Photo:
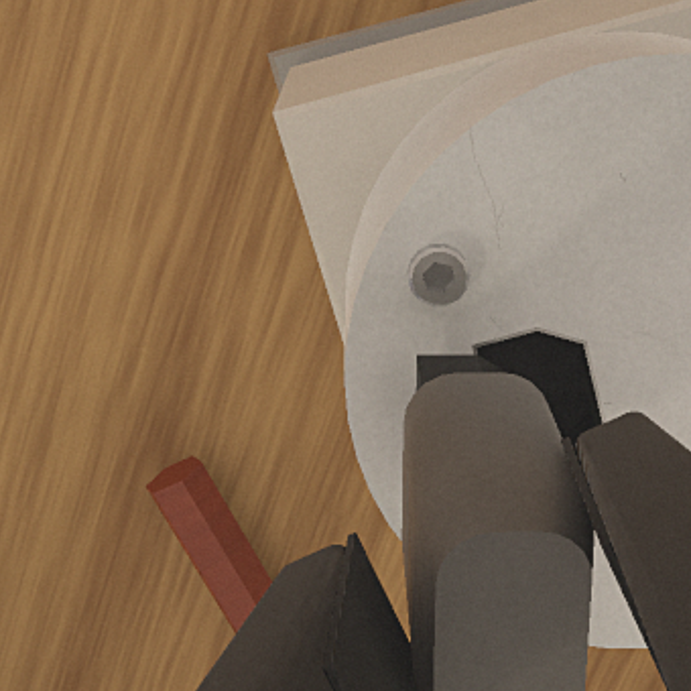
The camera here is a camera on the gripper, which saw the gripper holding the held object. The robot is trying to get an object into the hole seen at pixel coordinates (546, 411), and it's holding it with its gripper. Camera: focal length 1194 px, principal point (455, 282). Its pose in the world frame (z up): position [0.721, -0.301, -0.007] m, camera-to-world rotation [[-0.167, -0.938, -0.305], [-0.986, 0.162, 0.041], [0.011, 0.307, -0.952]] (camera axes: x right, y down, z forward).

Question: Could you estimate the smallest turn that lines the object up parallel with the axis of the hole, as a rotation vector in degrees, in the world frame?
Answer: [0, 0, 0]
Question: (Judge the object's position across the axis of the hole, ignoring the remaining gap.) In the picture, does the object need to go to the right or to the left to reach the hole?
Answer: It needs to go to the right.
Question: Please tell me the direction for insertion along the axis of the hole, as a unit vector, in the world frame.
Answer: [-0.01, 0.08, -1.00]
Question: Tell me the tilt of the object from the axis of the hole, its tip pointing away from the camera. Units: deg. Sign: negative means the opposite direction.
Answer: 0
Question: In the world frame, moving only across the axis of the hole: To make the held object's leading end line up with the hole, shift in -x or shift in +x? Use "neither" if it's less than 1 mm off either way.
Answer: neither
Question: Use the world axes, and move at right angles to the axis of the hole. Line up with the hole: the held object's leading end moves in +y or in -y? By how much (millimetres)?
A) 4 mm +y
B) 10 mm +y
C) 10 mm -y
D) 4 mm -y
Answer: C
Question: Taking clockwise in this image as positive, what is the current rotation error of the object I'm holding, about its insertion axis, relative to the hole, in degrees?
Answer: +16°
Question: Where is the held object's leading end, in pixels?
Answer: (464, 432)
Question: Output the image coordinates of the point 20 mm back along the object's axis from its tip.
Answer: (483, 515)
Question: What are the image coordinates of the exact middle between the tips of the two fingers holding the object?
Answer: (490, 555)
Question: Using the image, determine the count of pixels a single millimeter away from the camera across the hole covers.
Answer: 7.8
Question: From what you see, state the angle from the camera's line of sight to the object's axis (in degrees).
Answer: 25
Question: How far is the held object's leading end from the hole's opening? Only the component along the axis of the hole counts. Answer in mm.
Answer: 3 mm
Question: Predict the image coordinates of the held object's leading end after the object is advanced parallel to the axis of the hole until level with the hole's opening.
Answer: (462, 422)
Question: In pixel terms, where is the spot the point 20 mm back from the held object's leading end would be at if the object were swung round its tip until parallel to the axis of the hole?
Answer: (483, 515)
